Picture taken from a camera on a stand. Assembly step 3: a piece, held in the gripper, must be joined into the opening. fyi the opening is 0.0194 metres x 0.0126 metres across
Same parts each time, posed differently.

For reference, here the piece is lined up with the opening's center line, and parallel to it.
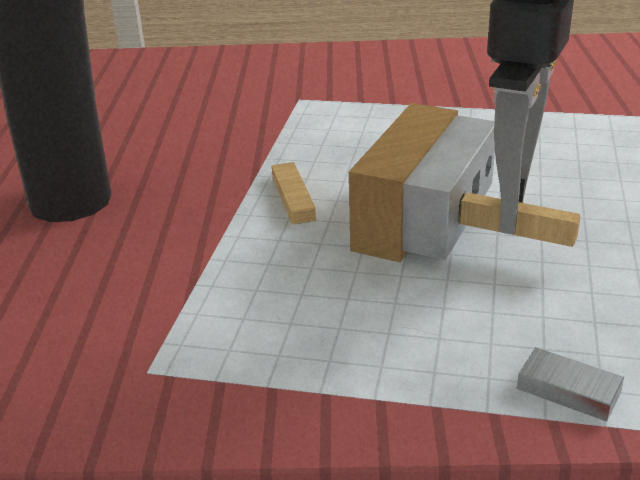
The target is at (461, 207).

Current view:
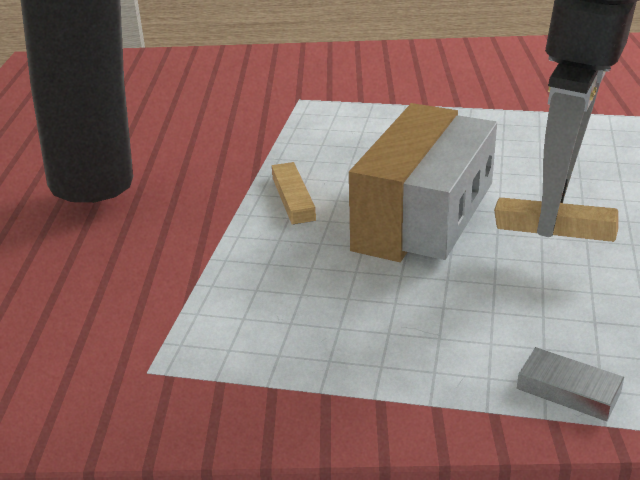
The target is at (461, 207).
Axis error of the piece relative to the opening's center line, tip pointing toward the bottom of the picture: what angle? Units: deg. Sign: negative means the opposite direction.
+5

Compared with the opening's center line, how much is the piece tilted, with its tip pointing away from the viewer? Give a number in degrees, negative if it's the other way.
+3

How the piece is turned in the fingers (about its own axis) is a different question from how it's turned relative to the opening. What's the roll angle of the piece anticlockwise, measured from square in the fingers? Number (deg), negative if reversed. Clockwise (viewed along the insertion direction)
+17

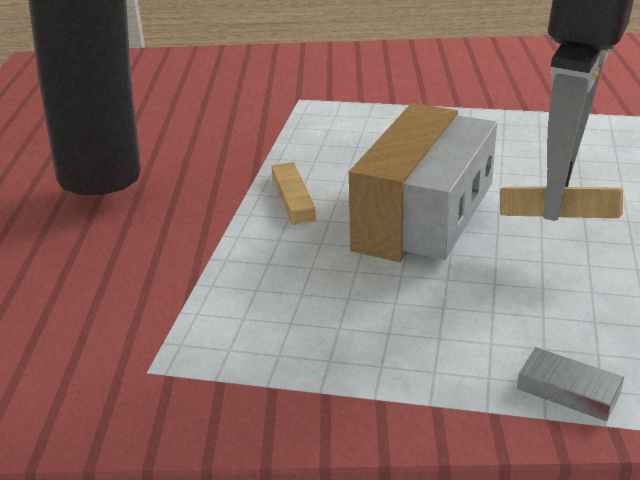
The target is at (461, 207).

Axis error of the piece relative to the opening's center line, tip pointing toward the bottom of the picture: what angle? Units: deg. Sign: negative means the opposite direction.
+9

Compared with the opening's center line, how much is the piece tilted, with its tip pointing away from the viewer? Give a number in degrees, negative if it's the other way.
+5

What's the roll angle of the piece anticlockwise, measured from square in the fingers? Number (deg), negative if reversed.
-21

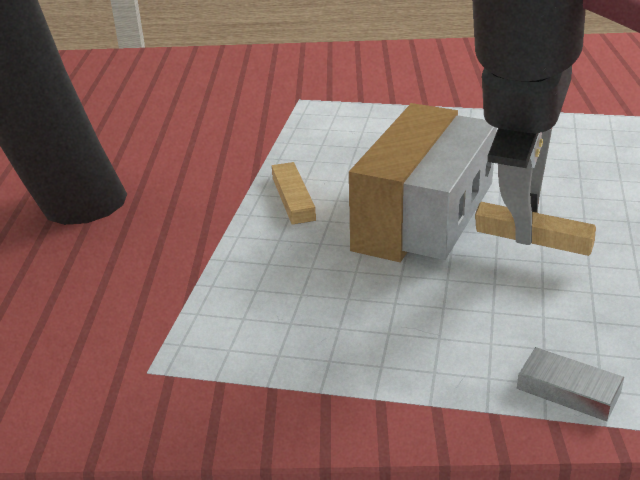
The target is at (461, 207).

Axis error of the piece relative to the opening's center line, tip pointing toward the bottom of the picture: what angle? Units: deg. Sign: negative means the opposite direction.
-1

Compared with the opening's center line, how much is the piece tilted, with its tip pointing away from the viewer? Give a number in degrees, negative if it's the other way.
+1

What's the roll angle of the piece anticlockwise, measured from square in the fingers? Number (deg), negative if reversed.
0

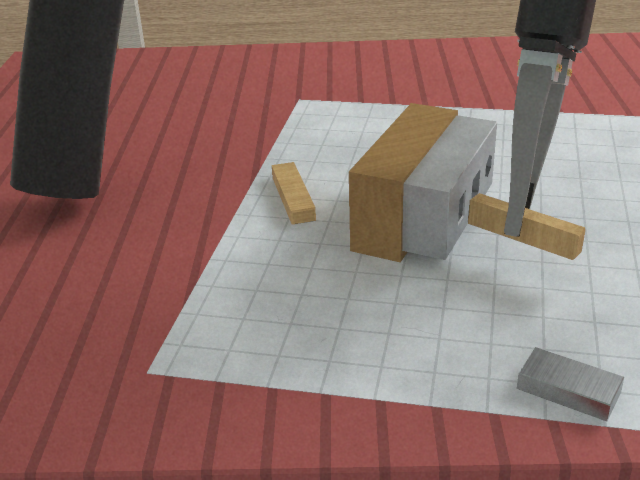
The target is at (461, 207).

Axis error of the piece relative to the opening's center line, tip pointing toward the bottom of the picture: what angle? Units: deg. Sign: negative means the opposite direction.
-7

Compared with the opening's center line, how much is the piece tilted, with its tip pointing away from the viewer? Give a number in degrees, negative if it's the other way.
+11

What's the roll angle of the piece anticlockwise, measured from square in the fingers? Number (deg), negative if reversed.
+22

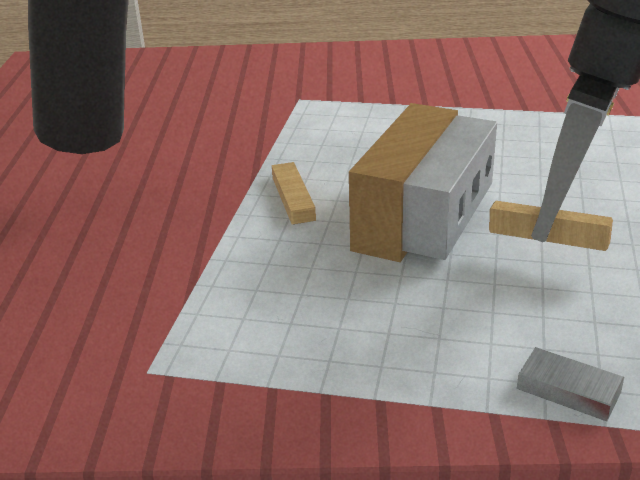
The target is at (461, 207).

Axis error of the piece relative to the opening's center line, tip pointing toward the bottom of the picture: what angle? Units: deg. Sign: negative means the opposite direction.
+2

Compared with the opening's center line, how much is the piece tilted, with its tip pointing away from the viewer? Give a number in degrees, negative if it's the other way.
+2

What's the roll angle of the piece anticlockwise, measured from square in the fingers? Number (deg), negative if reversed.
-2

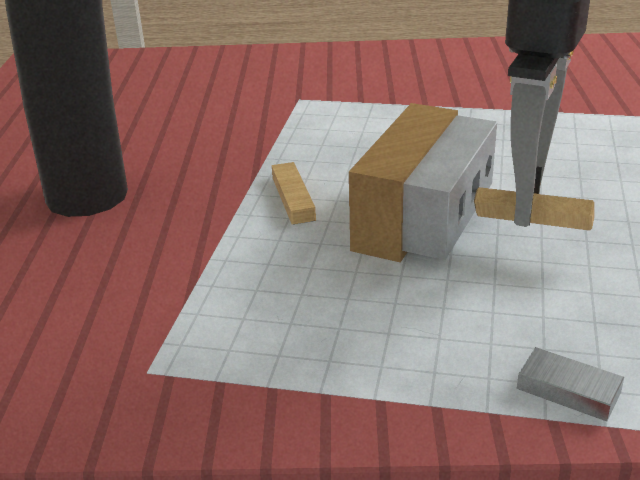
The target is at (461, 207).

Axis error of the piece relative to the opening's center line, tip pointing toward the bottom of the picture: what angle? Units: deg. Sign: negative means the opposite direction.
+4

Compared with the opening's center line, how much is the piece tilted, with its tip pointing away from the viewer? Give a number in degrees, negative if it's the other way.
0

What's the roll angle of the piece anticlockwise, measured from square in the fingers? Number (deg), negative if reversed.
+28
